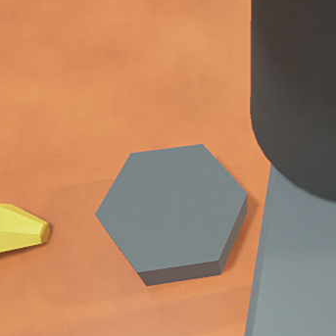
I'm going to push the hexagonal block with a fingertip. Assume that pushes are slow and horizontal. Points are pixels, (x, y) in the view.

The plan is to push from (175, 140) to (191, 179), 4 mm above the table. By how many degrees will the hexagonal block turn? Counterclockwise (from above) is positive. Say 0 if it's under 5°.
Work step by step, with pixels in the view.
In the view, it goes mostly down.
The center of mass is at (175, 213). Projected to the push's height, it's at (176, 218).
The push's line passes right of the center of mass.
Pushing down, right of the center of mass, turns it clockwise.
Answer: -15
